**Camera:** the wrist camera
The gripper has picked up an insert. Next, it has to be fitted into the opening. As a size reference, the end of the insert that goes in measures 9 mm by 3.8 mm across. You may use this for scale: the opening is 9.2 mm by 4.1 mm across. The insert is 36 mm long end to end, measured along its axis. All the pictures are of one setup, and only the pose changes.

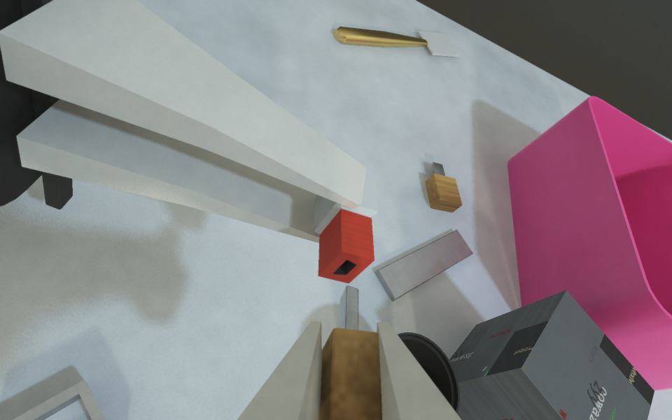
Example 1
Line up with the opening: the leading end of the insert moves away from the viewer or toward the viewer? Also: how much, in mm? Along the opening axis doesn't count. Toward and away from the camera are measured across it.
2 mm away

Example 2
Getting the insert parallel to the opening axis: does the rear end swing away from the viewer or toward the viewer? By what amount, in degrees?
0.6° toward

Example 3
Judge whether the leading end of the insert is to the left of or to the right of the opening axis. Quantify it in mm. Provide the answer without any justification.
1 mm right
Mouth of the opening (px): [345, 268]

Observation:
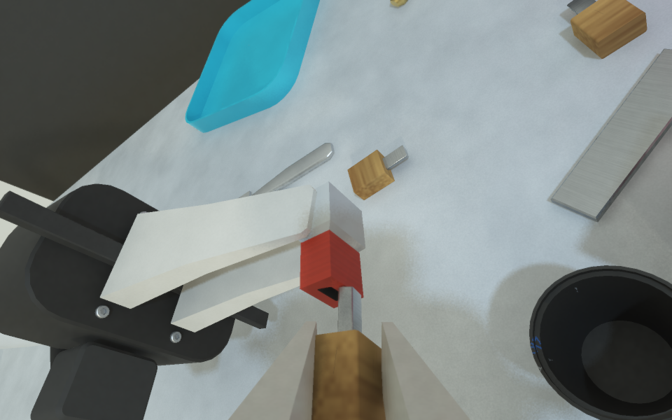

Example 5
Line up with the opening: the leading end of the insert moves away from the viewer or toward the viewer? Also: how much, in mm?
1 mm away

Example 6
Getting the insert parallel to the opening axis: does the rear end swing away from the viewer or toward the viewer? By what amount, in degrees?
4.1° toward

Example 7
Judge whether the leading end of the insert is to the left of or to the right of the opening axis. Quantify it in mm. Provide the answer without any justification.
5 mm right
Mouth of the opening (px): [332, 293]

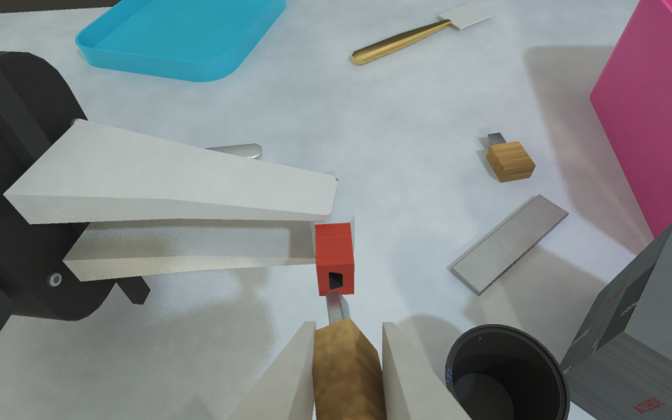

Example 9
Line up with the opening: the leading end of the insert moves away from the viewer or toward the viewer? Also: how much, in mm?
2 mm toward

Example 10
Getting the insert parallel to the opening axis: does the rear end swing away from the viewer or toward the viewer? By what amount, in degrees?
6.0° away

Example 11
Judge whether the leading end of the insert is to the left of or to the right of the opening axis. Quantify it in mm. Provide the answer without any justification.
0 mm
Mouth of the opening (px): [336, 280]

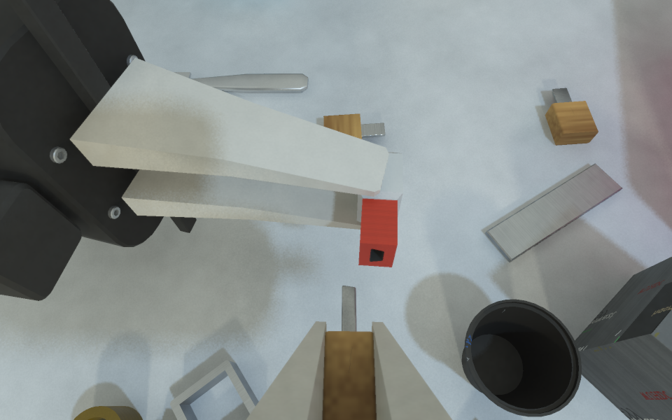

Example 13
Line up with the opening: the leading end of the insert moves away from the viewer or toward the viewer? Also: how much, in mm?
4 mm away

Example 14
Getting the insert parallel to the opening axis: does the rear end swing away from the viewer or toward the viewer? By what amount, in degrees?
3.8° away

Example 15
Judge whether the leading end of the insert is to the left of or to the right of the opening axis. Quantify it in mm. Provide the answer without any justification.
7 mm left
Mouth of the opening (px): [376, 255]

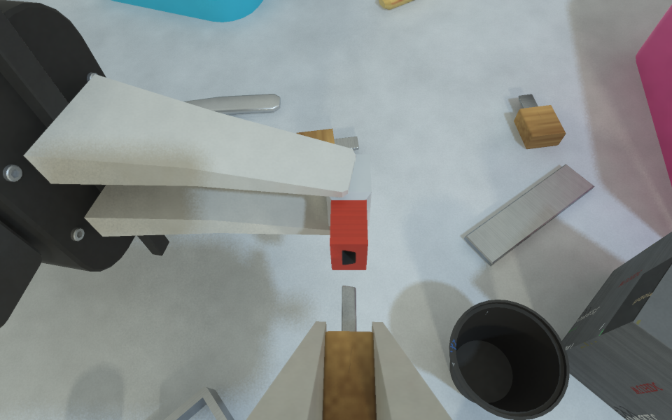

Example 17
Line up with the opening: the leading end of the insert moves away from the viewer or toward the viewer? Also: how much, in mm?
0 mm

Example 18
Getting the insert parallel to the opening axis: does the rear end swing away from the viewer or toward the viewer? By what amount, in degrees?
0.0°

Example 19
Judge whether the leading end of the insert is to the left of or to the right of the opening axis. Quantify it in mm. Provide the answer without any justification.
0 mm
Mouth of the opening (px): [348, 257]

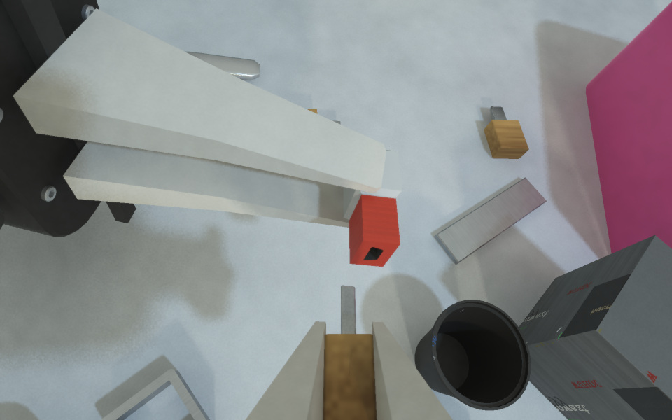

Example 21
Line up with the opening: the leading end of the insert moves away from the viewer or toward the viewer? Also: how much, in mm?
1 mm away

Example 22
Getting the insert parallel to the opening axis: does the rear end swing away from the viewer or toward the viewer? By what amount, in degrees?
0.0°

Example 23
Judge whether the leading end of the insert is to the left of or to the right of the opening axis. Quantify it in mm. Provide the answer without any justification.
8 mm left
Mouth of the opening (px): [373, 254]
